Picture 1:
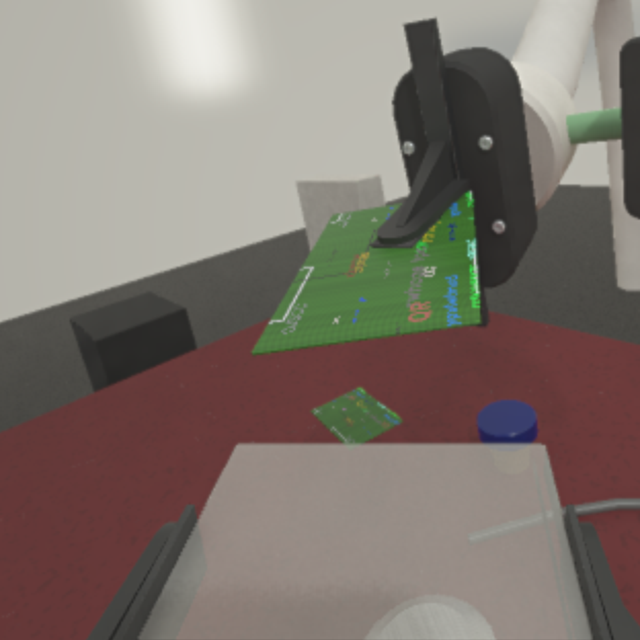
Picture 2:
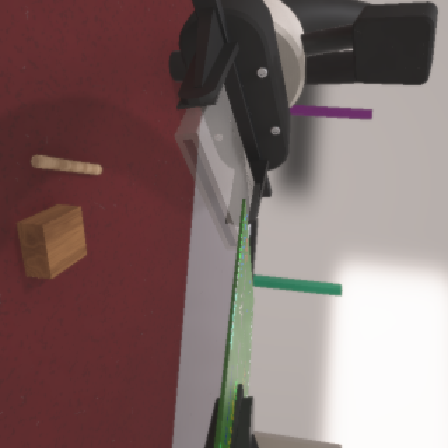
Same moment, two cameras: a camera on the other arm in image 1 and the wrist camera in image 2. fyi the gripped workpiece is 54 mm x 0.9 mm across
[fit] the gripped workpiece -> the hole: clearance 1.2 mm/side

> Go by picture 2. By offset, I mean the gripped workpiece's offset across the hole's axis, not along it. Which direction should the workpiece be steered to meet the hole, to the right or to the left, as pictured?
It should be steered to the left.
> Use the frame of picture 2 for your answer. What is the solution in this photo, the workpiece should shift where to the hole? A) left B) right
A
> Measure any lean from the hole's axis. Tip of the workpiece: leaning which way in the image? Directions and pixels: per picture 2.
Left
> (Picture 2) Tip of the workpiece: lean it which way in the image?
Right
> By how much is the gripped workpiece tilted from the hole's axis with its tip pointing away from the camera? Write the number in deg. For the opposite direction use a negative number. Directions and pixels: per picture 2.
+3
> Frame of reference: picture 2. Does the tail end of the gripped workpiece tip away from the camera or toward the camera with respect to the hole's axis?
toward
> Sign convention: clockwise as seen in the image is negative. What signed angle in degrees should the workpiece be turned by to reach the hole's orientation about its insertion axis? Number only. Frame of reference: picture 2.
10
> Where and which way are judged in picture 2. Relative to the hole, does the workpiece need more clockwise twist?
No.
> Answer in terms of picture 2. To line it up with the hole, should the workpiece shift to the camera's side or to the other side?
the camera's side
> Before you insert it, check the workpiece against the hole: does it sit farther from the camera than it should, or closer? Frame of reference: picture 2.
Farther
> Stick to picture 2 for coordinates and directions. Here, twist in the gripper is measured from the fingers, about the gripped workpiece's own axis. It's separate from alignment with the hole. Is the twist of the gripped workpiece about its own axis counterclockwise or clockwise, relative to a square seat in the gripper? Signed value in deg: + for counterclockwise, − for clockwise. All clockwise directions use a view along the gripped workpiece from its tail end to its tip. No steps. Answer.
0
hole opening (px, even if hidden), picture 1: (391,460)
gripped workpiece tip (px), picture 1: (363,339)
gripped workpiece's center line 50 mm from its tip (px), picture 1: (390,245)
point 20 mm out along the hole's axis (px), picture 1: (399,396)
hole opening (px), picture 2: (213,200)
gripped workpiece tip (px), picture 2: (249,256)
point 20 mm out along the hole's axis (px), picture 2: (202,242)
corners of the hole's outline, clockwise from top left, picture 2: (183,140), (192,139), (237,246), (229,246)
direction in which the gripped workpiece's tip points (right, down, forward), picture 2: [-0.03, -0.64, 0.77]
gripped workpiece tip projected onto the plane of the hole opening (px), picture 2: (255,211)
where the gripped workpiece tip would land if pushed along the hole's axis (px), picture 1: (347,400)
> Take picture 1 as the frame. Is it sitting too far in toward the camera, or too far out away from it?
Too far in toward the camera
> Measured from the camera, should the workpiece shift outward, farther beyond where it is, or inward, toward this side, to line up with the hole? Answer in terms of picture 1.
Outward
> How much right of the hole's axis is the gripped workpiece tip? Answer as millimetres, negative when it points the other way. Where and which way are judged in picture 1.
-10.5
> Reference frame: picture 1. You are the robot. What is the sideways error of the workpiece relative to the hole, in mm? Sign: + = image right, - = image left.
-10.5 mm
